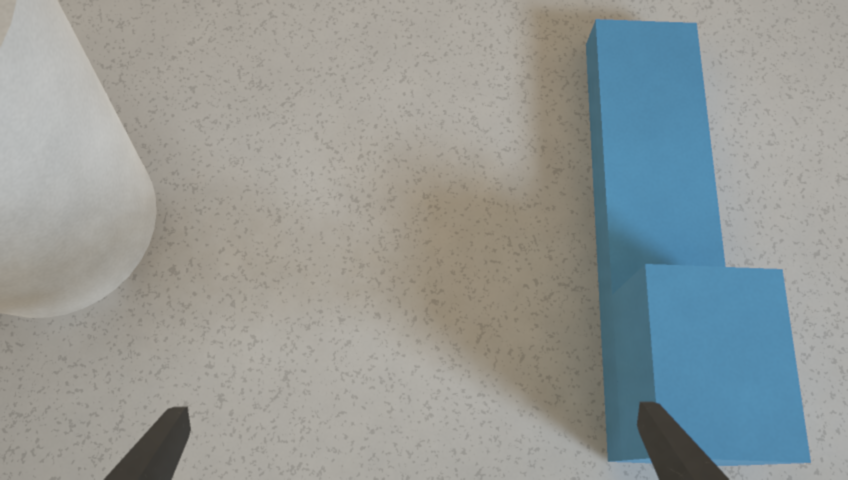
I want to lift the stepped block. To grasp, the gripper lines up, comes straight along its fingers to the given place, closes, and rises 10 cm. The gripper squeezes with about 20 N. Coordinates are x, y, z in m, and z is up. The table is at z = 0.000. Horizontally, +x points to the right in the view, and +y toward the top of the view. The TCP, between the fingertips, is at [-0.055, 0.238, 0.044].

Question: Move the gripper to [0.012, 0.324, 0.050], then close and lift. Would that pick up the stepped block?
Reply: No
